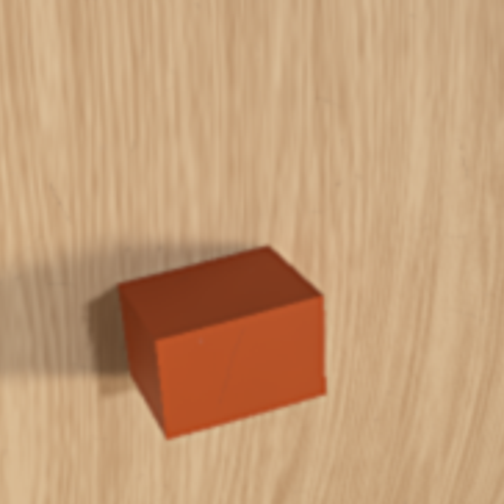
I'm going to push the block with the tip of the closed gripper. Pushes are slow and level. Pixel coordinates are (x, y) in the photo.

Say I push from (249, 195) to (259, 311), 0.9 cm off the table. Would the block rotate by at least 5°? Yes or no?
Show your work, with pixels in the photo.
In the photo, it goes mostly down.
The center of mass is at (221, 338). Projected to the push's height, it's at (209, 322).
The push's line passes right of the center of mass.
Pushing down, right of the center of mass, turns it clockwise.
Answer: Yes
